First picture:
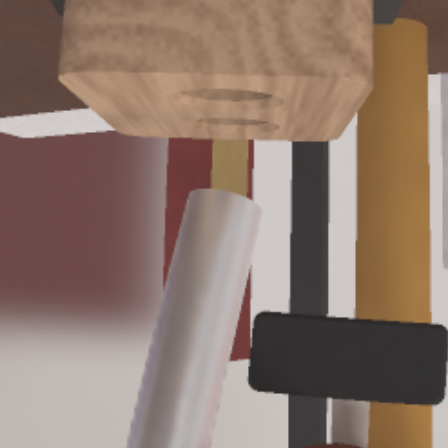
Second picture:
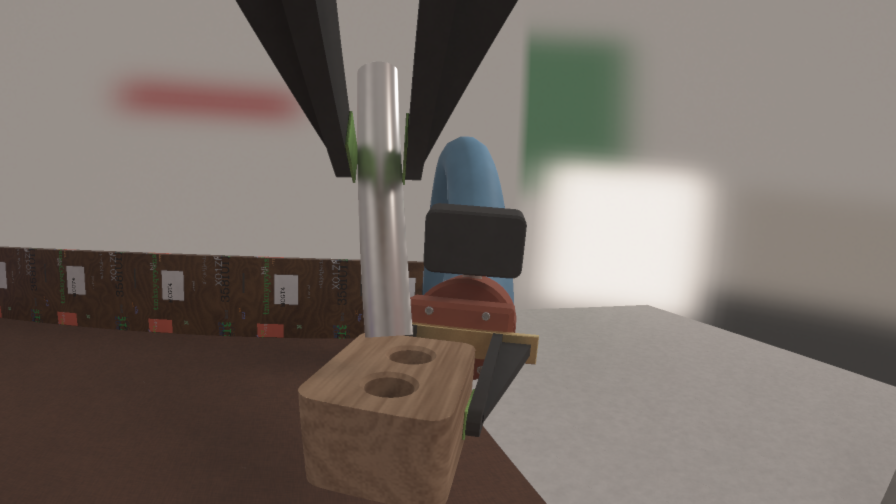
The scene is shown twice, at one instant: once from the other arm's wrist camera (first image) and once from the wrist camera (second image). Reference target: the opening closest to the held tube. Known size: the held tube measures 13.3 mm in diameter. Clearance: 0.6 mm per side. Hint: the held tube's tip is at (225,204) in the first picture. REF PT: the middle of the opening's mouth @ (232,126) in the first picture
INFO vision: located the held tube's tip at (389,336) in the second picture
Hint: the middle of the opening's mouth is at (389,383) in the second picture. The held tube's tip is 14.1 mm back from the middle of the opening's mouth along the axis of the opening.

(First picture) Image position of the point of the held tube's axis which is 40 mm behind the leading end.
(172,429)
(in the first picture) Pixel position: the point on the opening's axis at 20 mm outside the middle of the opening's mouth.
(228,238)
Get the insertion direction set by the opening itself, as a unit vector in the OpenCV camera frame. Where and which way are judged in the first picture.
[0.01, -0.99, 0.14]
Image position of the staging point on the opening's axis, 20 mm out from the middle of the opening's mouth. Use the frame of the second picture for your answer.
(390,317)
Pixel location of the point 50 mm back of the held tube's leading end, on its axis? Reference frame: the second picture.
(379,165)
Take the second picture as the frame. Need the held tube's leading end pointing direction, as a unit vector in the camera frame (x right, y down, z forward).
[0.08, 0.98, -0.18]
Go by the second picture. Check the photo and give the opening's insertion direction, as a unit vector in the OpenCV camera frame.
[-0.06, 0.99, 0.15]
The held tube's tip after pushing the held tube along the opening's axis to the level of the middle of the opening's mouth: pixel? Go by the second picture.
(388,381)
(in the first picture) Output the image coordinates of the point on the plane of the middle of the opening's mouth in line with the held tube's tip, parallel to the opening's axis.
(228,125)
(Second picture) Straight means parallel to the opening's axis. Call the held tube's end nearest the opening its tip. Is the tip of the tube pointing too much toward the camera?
Yes
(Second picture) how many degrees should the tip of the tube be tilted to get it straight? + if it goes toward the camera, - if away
-20°
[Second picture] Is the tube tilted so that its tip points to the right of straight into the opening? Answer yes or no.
yes
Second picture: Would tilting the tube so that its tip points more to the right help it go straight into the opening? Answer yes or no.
no
